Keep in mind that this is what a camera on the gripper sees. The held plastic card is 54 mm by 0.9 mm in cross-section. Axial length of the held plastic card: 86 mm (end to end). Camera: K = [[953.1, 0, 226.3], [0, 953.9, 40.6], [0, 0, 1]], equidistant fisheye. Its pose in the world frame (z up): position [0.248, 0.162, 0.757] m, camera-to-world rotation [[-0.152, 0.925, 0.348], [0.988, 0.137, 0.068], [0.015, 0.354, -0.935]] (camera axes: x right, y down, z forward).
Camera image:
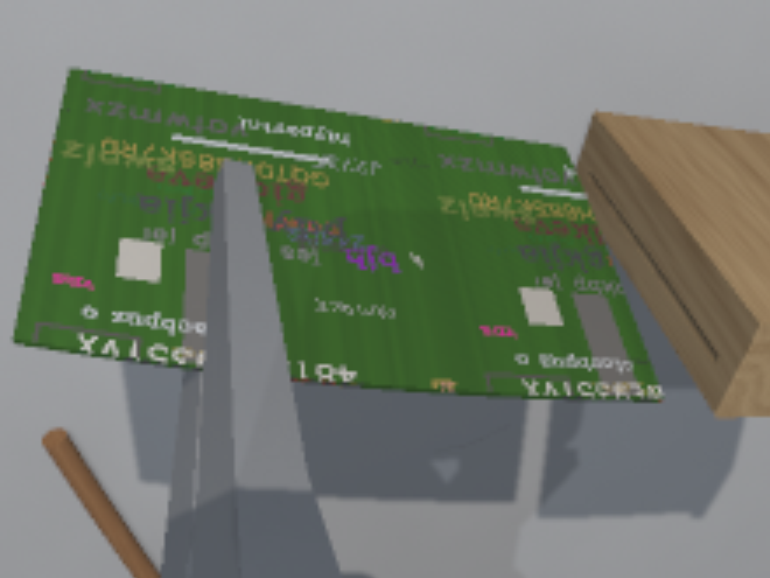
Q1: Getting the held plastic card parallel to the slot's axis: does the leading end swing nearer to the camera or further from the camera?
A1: Nearer
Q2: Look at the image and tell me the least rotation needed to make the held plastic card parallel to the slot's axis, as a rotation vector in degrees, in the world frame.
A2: [2, 0, 3]
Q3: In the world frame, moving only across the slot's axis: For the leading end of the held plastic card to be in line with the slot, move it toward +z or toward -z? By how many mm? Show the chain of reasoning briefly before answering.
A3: Move toward the bottom of the picture ≈ -1.4 mm, along [0.86, 0.00, 0.51]
Move further from the camera ≈ 0.2 mm, along [0.51, 0.00, -0.86]
z: -1.4 × 0.51 + 0.2 × -0.86 = -0.9 mm
Final answer: 0.9 mm -z
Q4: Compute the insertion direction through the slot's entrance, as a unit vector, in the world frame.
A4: [0.00, 1.00, 0.00]
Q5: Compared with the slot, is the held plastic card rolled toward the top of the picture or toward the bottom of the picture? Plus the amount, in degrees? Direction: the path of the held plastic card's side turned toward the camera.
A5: 13° down
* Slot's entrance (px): (644, 253)
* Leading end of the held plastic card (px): (610, 260)
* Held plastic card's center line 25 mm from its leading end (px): (466, 245)
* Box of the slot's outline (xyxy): [587, 170, 716, 361]
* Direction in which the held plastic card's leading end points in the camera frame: [0.98, 0.17, 0.12]
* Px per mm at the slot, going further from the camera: 3.1
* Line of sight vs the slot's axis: 60°
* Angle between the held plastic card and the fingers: 90°
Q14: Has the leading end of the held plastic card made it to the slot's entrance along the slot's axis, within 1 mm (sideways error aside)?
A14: No
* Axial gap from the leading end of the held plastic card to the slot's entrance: 6.3 mm
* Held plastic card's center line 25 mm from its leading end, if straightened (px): (462, 248)
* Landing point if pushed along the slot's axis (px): (644, 262)
